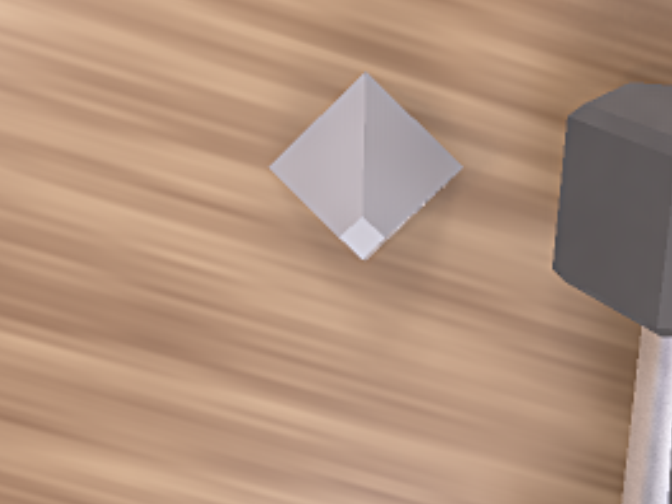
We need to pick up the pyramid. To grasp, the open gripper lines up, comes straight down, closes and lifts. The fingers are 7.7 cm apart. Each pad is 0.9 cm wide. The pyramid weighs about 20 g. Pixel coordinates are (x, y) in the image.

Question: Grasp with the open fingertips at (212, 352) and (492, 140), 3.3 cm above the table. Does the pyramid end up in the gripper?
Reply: Yes.
